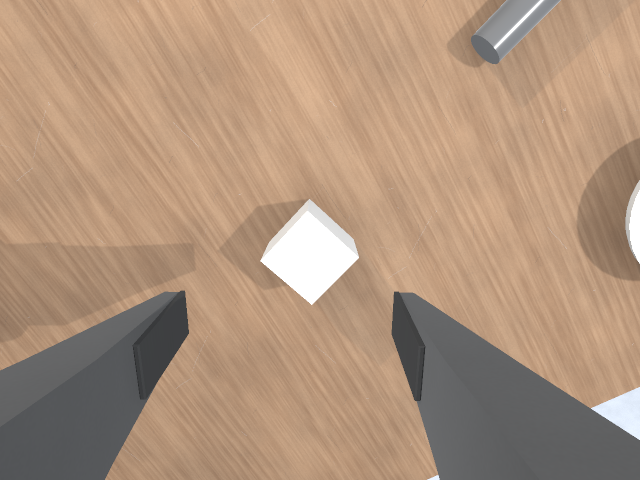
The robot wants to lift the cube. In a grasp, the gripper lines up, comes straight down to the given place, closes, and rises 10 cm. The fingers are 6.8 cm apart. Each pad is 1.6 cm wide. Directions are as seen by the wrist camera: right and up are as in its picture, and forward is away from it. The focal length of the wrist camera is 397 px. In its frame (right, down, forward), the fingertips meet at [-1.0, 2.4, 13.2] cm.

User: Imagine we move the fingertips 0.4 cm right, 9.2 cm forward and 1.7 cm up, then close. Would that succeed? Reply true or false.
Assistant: true

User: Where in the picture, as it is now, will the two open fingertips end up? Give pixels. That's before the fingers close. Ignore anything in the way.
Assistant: [249, 252] and [369, 252]

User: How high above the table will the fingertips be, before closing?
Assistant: 2.8 cm
